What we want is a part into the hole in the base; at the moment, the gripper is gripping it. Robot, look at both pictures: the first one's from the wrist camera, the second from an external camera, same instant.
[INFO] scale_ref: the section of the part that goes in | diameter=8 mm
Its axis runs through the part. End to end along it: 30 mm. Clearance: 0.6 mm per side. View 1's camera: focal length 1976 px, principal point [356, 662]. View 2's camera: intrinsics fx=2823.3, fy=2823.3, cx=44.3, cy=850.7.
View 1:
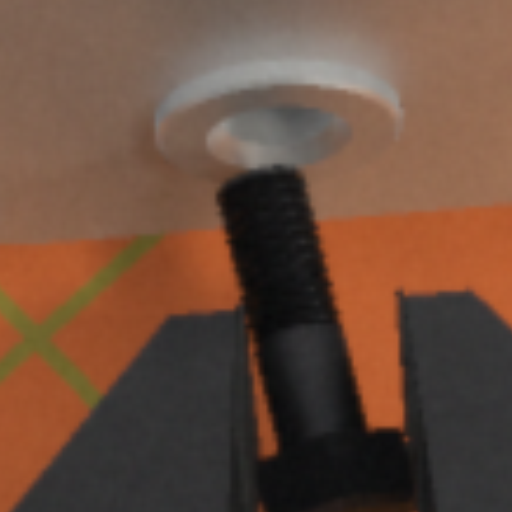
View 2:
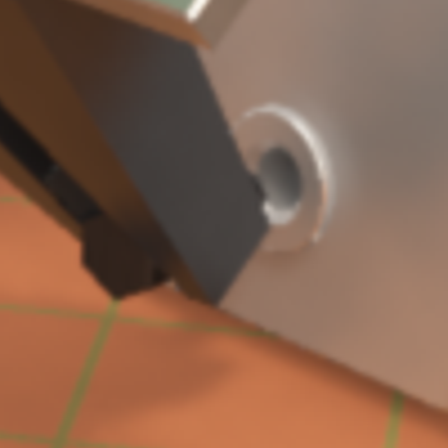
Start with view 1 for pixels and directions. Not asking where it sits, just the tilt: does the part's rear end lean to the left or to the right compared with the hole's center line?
right
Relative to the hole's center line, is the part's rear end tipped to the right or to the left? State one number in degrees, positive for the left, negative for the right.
-9
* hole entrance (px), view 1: [279, 138]
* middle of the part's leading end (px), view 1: [259, 185]
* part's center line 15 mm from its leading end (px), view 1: [301, 351]
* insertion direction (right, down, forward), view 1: [-0.08, -0.98, 0.17]
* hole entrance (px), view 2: [271, 182]
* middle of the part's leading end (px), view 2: [244, 193]
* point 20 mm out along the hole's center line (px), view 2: [170, 211]
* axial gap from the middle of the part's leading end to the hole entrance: 3.2 mm
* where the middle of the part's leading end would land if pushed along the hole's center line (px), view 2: [260, 189]
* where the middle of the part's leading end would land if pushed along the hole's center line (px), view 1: [256, 149]
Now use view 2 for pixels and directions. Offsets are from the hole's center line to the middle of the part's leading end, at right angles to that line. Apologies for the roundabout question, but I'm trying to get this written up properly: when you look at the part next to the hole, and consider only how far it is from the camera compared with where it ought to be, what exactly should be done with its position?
Move it closer to the camera
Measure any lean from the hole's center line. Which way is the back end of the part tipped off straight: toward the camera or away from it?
The back end is tipped toward the camera.
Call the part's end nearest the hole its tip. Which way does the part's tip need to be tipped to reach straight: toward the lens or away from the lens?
Toward the lens, by 8°.
